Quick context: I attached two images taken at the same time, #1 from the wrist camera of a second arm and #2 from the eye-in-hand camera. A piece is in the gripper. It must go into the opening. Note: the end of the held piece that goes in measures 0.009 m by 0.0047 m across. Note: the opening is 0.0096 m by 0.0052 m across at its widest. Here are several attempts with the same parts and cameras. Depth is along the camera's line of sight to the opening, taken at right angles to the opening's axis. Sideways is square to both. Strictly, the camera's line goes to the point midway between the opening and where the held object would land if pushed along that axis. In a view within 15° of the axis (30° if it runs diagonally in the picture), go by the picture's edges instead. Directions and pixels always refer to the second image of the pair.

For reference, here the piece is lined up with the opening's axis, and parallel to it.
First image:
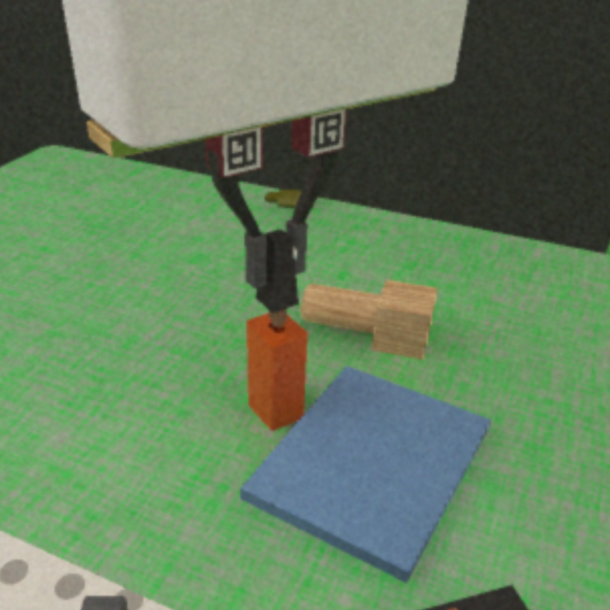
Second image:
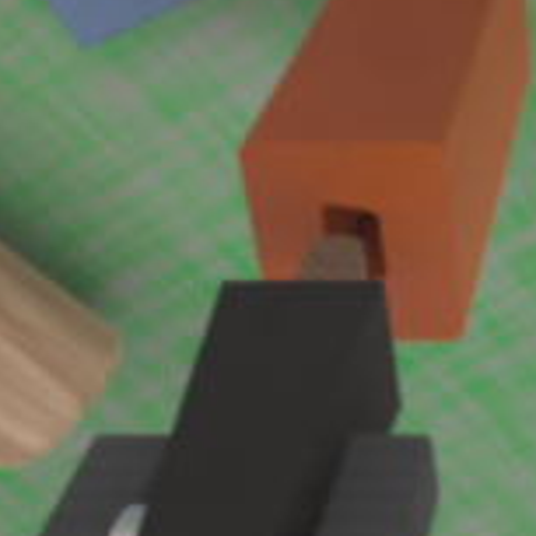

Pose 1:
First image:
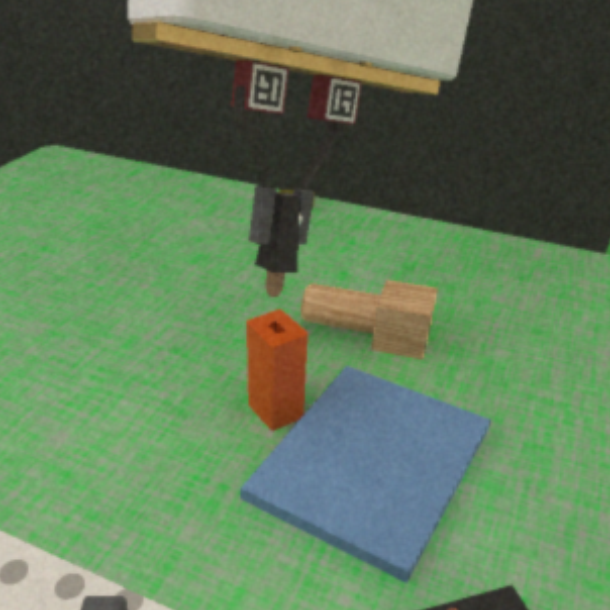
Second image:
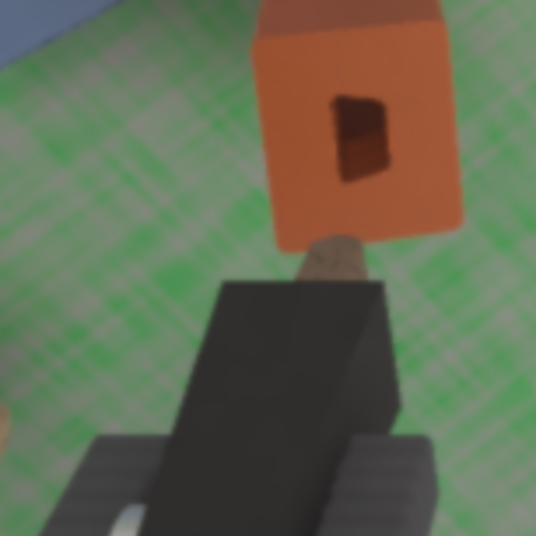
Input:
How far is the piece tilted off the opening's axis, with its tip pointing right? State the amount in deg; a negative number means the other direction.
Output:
+15

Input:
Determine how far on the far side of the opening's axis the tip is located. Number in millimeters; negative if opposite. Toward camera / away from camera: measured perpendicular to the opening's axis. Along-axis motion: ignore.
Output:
+7.0

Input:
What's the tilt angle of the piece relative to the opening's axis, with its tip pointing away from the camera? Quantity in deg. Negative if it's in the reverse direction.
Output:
-12

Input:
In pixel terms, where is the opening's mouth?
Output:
(361, 138)

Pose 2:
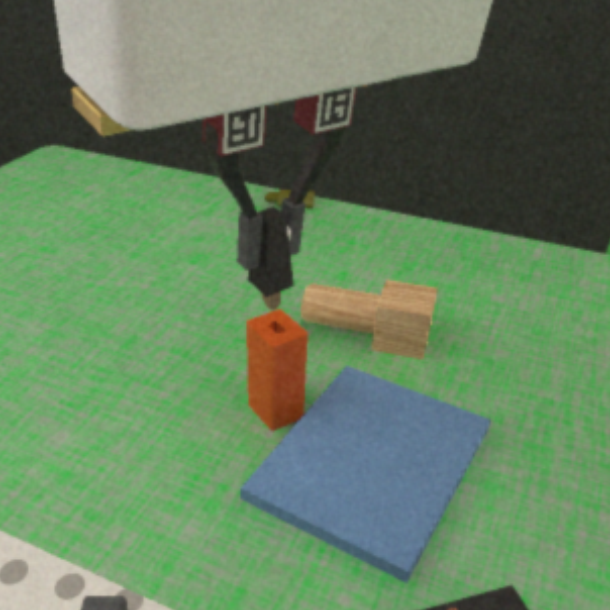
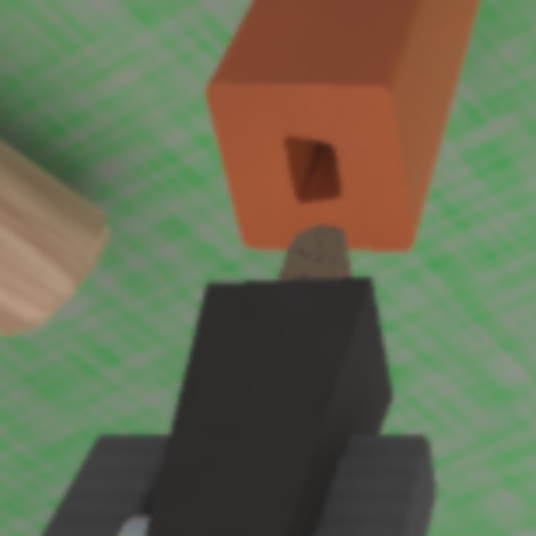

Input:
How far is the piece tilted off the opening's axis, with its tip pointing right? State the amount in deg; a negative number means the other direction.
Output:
-1

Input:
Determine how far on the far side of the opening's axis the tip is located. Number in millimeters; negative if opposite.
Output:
-8.0

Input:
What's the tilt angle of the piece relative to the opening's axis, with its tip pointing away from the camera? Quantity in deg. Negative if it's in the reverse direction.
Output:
+5

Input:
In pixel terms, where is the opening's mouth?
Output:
(313, 171)

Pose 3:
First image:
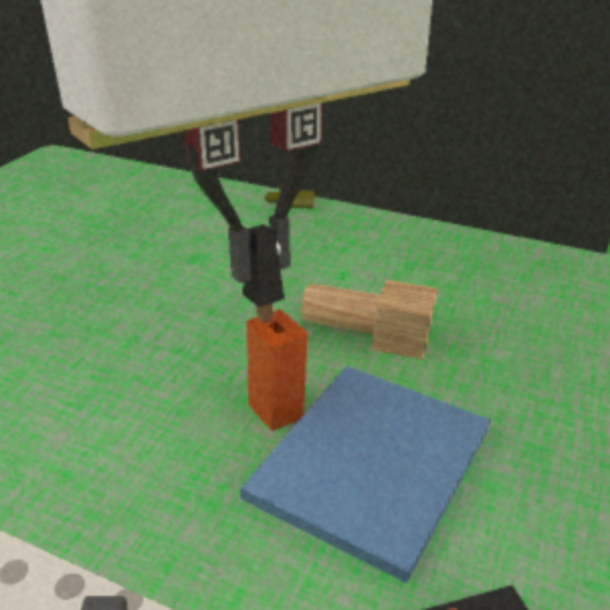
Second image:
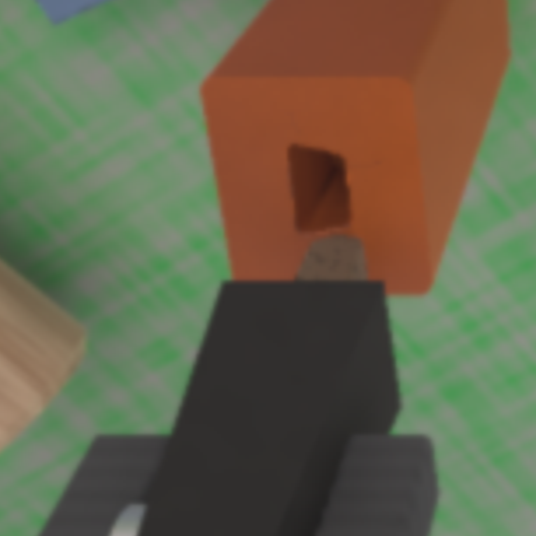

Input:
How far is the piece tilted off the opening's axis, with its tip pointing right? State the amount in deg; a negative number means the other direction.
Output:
-2

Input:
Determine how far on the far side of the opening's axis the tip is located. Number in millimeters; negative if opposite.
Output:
+5.0

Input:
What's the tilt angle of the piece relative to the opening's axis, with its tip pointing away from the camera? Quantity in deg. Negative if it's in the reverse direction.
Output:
-3

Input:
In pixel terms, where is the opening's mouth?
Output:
(319, 190)
